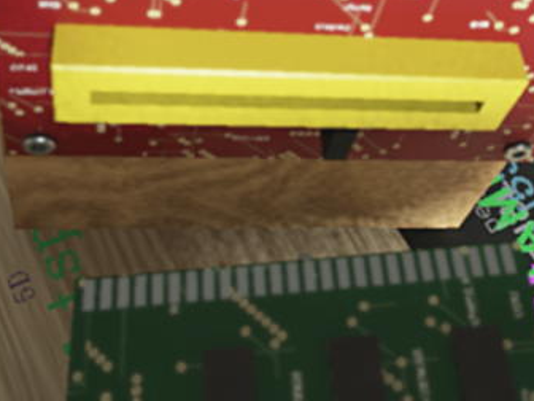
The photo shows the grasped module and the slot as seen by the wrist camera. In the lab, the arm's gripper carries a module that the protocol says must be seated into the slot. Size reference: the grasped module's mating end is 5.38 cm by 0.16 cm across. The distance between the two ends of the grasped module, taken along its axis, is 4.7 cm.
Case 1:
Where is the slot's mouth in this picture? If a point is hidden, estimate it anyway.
(295, 102)
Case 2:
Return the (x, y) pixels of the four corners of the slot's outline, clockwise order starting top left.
(90, 90), (486, 100), (478, 113), (90, 104)
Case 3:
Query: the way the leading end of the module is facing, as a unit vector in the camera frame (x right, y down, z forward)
[-0.09, -0.78, 0.62]
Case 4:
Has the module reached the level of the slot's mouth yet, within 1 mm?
no
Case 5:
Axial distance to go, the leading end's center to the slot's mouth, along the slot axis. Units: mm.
23 mm
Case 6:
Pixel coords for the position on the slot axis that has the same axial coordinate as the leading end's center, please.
(312, 262)
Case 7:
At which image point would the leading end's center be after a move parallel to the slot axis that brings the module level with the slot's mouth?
(284, 100)
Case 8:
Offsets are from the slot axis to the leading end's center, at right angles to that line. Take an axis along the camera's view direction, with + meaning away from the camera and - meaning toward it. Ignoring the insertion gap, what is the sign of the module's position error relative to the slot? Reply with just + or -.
-
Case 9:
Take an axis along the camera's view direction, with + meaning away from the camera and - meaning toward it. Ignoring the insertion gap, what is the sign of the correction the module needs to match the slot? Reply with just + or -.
+
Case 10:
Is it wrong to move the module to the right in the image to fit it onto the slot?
No
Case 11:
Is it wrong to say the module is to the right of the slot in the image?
Yes
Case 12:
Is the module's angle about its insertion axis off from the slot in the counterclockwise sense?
Yes.
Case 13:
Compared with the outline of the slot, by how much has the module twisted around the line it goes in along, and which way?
Anticlockwise, 10°.
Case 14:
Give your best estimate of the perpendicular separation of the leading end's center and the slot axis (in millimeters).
2 mm
